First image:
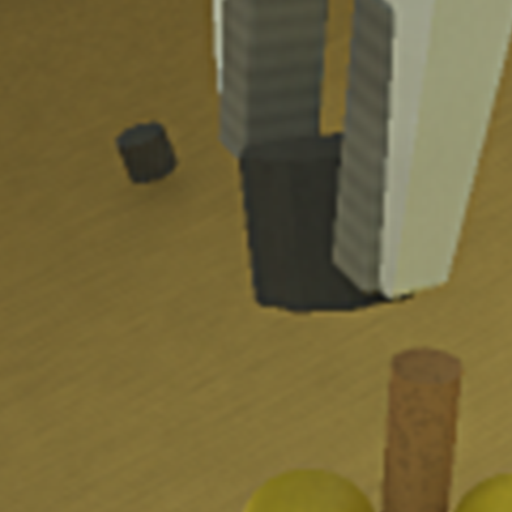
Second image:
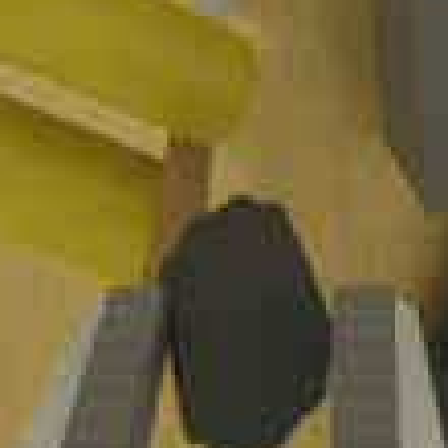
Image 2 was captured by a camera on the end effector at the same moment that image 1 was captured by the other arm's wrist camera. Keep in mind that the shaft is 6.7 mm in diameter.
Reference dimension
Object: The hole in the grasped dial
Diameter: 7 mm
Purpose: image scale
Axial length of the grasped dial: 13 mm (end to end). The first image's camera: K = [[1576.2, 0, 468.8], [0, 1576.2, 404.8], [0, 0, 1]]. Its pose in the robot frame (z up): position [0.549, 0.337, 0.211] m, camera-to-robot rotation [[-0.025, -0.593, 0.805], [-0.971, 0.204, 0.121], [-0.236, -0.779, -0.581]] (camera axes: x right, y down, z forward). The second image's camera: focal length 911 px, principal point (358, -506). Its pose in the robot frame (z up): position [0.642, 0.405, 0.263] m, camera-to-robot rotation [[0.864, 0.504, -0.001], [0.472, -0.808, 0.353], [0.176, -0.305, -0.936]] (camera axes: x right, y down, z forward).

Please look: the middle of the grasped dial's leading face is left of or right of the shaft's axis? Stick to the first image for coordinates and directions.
Left
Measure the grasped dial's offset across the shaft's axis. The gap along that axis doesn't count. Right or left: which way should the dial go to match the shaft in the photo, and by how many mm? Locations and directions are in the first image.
Right, 8 mm
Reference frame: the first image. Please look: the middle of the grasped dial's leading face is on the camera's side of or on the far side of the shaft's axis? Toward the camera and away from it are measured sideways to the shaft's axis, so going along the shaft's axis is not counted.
Far side
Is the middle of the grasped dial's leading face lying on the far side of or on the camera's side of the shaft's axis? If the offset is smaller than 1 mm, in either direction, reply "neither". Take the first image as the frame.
Far side
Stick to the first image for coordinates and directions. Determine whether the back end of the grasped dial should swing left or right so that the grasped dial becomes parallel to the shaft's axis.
Right
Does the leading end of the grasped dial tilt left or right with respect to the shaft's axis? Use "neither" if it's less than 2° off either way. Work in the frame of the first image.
Right
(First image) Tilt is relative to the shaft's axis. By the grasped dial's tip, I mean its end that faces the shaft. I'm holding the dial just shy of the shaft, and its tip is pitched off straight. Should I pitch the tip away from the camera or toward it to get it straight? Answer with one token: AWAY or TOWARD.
AWAY
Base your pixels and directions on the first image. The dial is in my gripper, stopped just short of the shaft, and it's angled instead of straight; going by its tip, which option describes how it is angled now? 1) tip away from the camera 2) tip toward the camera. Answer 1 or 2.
2
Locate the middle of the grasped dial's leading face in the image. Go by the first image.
(340, 291)
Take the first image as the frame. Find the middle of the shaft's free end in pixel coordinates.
(426, 365)
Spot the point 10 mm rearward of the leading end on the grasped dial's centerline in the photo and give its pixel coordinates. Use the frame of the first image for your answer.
(330, 184)
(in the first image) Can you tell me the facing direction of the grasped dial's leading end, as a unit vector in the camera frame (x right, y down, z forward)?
[0.07, 0.95, 0.30]
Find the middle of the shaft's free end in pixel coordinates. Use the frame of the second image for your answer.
(171, 277)
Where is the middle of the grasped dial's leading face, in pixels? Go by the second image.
(229, 266)
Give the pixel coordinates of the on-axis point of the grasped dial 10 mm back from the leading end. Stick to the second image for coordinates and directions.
(252, 344)
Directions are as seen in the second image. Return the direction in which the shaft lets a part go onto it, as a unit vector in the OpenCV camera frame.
[-0.08, -0.01, 1.00]
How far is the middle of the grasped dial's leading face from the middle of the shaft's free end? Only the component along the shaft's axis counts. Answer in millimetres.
5 mm
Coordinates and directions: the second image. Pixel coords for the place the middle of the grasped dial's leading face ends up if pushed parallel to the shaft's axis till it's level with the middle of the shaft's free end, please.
(232, 226)
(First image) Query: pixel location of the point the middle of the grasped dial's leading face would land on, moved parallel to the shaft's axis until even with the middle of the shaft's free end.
(338, 343)
